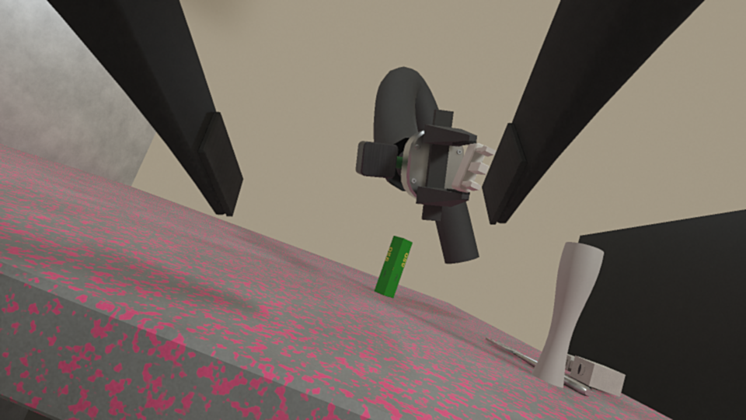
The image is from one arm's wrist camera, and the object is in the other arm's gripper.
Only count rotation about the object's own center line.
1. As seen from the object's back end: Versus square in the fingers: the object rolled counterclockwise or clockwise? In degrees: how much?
16.7° counterclockwise

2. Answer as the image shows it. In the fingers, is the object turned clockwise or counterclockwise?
Clockwise

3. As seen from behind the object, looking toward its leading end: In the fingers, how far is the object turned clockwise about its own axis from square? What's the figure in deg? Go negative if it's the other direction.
-16.7
